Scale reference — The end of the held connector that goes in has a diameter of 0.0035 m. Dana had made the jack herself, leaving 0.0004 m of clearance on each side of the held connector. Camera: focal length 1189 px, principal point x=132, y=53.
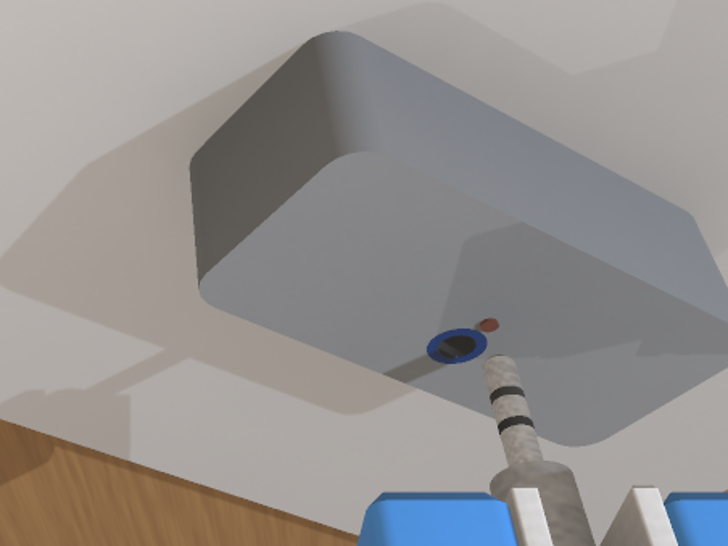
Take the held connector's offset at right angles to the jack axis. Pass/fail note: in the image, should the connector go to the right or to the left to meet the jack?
To the left
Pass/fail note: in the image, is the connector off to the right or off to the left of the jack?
Off to the right
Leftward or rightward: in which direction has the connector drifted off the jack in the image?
Rightward
